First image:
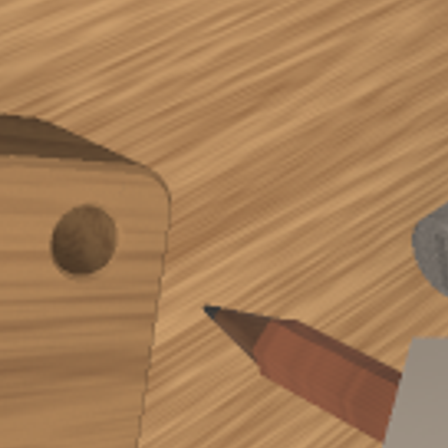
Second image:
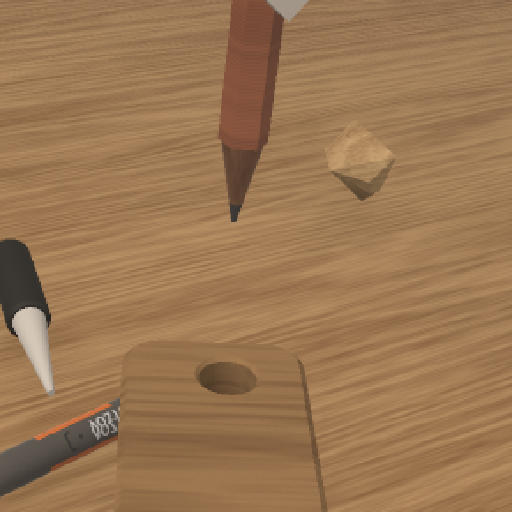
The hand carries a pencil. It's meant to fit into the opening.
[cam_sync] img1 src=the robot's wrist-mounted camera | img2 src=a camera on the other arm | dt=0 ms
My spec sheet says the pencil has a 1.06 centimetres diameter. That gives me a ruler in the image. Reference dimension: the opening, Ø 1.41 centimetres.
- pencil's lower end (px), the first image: [205, 307]
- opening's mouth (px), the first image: [88, 242]
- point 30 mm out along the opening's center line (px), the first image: [177, 293]
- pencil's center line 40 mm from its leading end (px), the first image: [369, 395]
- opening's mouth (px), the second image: [228, 375]
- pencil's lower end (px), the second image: [233, 221]
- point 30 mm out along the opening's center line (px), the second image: [238, 266]
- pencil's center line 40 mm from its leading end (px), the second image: [254, 42]
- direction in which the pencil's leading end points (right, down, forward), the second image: [-0.09, 0.80, 0.59]
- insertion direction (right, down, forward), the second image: [-0.07, 0.80, 0.60]
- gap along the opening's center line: 40.7 mm
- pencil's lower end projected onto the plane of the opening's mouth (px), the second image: [219, 372]
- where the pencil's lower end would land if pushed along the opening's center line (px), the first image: [80, 237]

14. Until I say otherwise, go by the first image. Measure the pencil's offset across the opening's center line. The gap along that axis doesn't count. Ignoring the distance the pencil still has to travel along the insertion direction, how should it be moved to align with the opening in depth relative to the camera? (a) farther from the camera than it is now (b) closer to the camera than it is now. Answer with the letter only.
a

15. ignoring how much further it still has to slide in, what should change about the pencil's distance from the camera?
make it farther

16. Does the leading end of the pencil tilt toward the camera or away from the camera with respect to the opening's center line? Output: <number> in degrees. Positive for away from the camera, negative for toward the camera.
-1

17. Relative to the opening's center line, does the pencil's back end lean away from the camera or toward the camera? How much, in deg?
away, 1°

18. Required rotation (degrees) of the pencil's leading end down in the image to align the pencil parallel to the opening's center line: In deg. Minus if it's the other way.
-1
